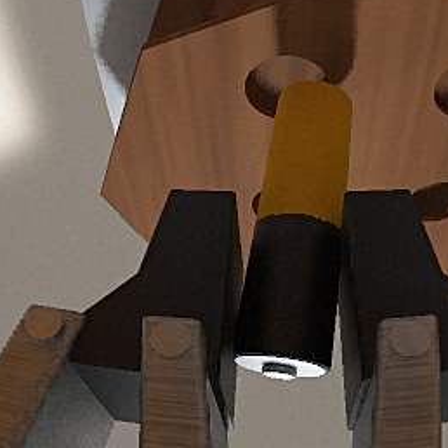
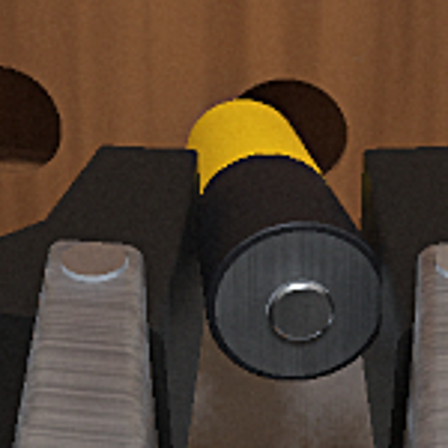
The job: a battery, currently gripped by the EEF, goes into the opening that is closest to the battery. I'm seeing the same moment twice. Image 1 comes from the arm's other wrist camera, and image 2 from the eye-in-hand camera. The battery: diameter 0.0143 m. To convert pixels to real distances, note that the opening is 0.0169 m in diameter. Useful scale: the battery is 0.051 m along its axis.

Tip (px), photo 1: (315, 104)
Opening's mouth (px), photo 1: (286, 89)
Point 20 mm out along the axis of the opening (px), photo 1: (286, 165)
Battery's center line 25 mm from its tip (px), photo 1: (300, 219)
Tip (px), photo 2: (241, 152)
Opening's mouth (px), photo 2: (284, 137)
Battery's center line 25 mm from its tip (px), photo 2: (263, 211)
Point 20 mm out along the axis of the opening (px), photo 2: (286, 198)
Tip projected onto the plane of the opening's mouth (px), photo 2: (243, 139)
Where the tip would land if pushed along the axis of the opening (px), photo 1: (314, 88)

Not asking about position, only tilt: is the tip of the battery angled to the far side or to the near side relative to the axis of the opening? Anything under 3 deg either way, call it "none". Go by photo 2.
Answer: Far side

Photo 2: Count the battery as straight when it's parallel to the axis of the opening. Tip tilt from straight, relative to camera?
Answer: 8° away from the camera.

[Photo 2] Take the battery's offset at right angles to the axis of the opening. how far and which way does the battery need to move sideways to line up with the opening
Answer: 5.5 mm right

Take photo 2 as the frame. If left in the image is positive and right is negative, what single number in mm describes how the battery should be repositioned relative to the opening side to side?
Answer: -5.5 mm

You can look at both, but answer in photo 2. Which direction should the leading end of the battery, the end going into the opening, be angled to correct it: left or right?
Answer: right

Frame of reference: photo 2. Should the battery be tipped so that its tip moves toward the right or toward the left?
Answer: Its tip should move toward the right.
